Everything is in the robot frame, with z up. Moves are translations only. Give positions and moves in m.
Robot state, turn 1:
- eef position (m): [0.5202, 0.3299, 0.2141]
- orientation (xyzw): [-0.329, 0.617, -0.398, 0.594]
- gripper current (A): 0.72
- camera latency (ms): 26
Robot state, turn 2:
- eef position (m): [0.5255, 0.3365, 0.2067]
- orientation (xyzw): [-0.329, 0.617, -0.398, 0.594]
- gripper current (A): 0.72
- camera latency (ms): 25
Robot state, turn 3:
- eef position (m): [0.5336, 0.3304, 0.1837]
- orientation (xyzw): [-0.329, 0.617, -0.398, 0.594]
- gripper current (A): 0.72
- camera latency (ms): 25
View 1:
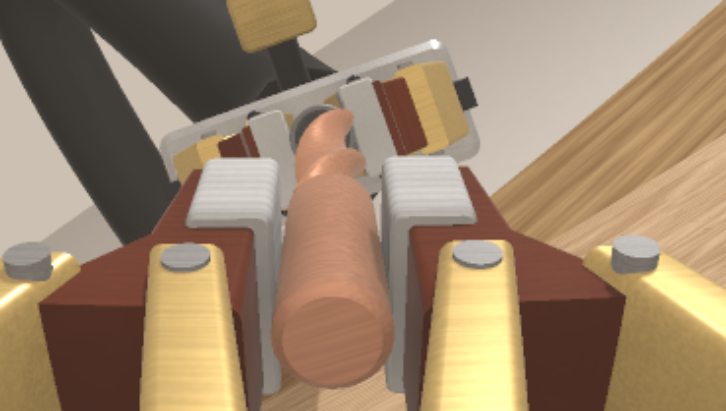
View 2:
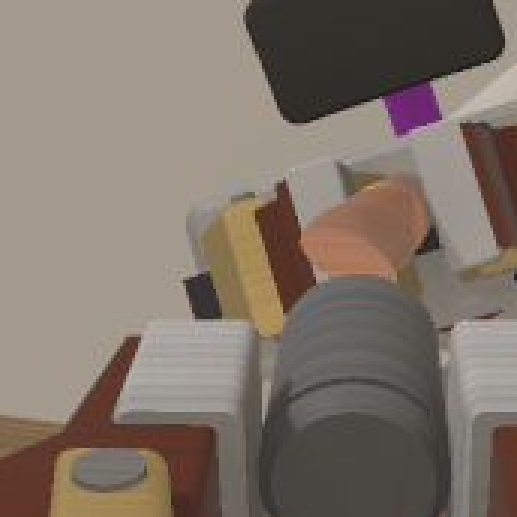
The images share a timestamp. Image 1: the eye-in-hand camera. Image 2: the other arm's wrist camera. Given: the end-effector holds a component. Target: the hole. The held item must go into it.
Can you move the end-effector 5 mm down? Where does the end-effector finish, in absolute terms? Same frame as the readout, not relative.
[0.5336, 0.3304, 0.1787]
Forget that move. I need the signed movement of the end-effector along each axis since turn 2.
[0.0081, -0.0061, -0.0230]
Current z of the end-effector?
0.1837 m
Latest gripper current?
0.72 A
